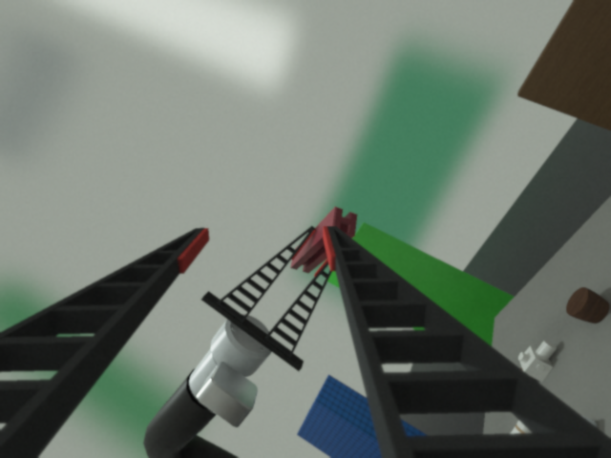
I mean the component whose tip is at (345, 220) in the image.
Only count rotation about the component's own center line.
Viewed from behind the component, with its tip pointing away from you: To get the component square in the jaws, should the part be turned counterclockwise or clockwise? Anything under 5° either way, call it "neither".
counterclockwise
